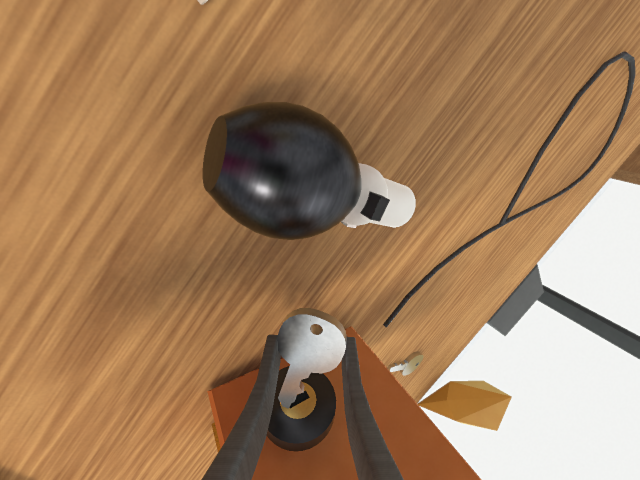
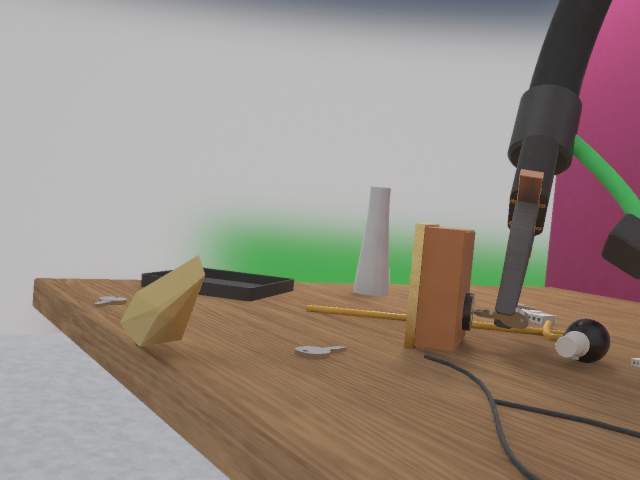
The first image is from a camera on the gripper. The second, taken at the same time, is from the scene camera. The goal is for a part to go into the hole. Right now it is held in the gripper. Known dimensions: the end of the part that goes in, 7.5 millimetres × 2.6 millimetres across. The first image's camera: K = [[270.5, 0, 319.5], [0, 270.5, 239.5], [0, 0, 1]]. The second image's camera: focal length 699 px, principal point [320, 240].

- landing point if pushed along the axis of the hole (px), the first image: [286, 406]
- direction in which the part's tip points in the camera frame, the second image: [-0.83, -0.09, 0.55]
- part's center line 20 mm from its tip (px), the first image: [302, 365]
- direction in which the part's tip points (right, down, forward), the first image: [-0.30, 0.88, 0.37]
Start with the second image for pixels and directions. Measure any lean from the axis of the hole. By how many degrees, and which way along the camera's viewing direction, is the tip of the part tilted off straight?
16° away from the camera
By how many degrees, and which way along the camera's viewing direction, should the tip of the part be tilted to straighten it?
16° toward the camera
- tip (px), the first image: [286, 404]
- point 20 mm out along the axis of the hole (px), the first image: [299, 366]
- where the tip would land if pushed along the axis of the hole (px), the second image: [472, 311]
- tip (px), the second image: [474, 311]
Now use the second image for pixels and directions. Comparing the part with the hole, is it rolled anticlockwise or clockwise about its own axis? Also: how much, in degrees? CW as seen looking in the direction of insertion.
42° clockwise
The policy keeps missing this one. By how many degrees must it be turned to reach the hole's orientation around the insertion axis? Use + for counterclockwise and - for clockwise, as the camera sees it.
42°
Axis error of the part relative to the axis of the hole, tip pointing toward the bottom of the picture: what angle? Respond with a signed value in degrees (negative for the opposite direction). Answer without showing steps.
-2
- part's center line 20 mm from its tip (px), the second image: [499, 315]
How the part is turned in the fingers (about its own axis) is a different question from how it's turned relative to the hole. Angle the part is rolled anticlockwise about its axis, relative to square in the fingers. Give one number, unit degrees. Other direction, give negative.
-10
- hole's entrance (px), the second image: [472, 312]
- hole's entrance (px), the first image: [298, 399]
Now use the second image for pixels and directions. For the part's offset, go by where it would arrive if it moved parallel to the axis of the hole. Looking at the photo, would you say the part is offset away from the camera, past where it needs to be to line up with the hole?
Yes
